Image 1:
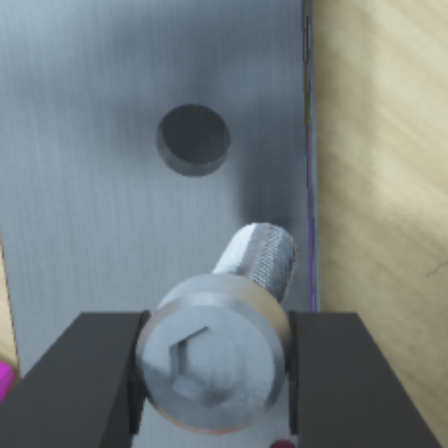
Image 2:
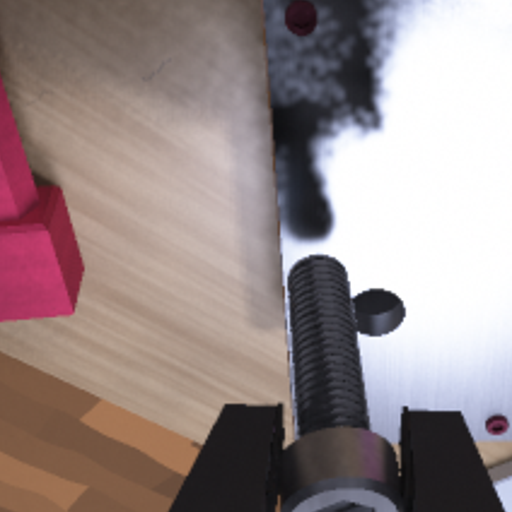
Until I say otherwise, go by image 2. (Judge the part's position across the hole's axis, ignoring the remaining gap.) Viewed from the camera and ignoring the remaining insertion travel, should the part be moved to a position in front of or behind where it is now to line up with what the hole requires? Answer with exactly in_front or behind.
behind

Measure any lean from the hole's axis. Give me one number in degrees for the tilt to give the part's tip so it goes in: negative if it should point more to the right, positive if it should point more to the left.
-4°

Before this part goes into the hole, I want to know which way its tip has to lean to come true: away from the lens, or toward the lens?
Away from the lens

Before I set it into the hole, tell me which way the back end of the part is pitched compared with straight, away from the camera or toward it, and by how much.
Away from the camera by 6°

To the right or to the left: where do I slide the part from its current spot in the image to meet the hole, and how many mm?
To the right, 9.5 mm
